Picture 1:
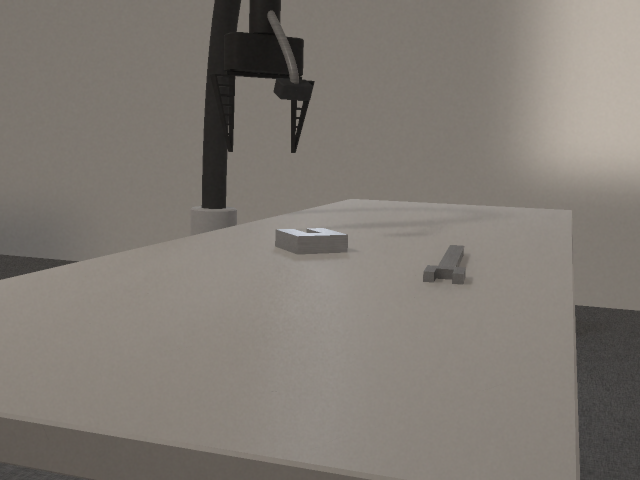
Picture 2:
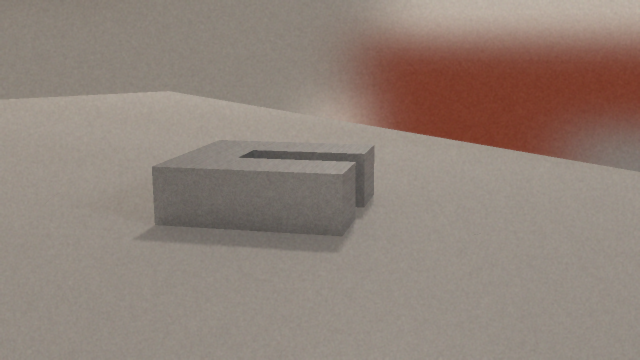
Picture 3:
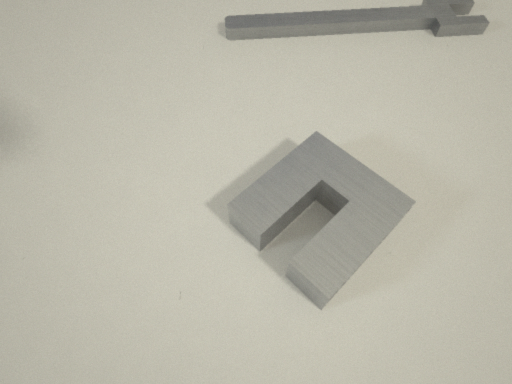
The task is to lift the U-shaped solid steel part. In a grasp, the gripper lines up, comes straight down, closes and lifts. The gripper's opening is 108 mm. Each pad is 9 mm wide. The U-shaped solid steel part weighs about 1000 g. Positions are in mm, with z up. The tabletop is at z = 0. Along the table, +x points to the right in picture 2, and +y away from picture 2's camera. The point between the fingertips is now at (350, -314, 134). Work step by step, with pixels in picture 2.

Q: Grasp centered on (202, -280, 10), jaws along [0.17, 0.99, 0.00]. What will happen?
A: Open fingertips: (332, 219) and (363, 168)
Their height above the table: 10 mm
Way in: clear.
The fingers overlap it by 15 mm from their tips.
Width at the pads: 77 mm
Once gripped, the pads press on it head-on.
Weight: about 1000 g
Center of mass: (266, 181), 41 mm horizontally from the middle of where it's gripped
That's more twist than the pads can resist.
Answer: It swings in the fingers, since they grip too far from its center of mass.
